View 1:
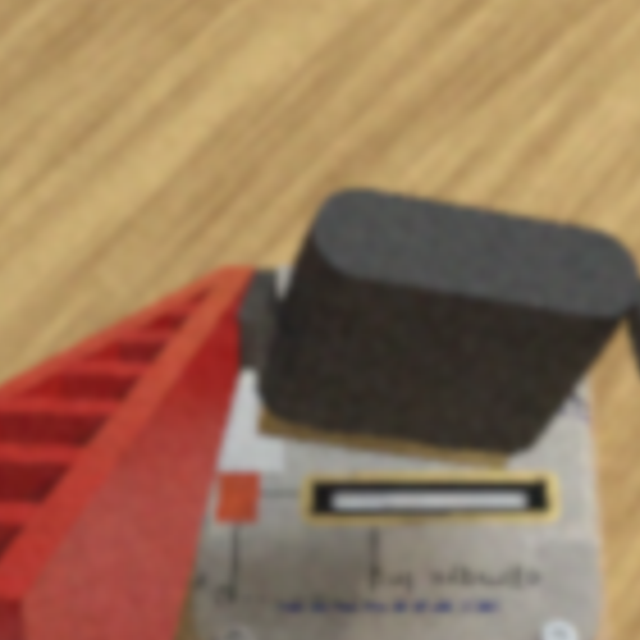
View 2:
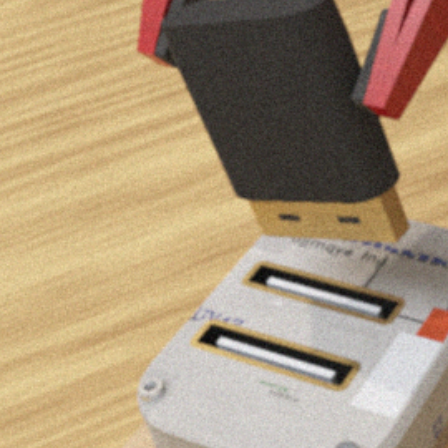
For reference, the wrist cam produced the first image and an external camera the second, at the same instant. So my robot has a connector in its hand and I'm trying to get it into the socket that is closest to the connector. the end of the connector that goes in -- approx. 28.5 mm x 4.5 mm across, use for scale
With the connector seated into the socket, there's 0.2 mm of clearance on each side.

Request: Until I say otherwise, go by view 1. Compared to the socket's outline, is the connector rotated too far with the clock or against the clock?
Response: with
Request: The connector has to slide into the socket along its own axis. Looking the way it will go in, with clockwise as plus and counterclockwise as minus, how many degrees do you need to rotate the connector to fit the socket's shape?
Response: -2°
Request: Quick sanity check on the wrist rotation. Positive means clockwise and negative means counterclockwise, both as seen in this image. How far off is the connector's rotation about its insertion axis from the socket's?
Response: 2°
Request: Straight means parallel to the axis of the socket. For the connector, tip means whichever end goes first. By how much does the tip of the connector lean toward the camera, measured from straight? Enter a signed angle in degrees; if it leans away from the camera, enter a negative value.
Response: -4°
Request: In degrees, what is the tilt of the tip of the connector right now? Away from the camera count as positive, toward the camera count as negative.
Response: +4°
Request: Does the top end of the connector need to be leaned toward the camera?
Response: No
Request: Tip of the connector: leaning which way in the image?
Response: Left
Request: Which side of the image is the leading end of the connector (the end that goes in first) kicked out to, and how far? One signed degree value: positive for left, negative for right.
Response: 14°
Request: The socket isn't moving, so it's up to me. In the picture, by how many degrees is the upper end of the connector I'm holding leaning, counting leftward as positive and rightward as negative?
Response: -14°
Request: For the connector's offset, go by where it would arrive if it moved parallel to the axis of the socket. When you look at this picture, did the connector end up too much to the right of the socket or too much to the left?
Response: left
